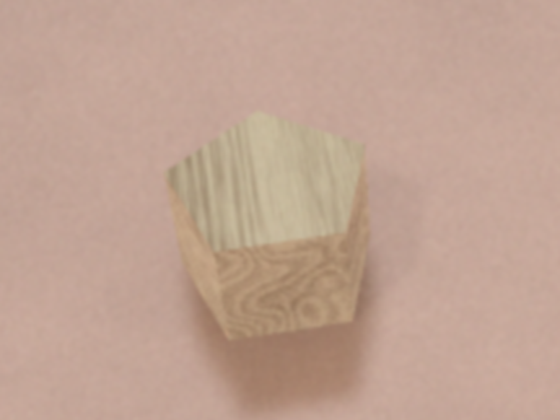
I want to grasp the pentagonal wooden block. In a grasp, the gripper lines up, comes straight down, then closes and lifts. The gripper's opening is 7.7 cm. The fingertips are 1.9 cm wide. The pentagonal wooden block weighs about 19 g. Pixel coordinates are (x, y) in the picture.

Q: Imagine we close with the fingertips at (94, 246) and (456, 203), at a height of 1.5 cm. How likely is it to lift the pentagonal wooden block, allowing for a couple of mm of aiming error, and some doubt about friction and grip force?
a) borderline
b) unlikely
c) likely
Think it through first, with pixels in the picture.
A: Way in: clear.
The fingers overlap it by 1.2 cm from their tips.
Width at the pads: 4.1 cm
Once gripped, the pads press on it head-on.
Weight: about 19 g
Center of mass: (275, 226), 0.1 cm horizontally from the middle of where it's gripped
The pads can hold that.
Answer: c
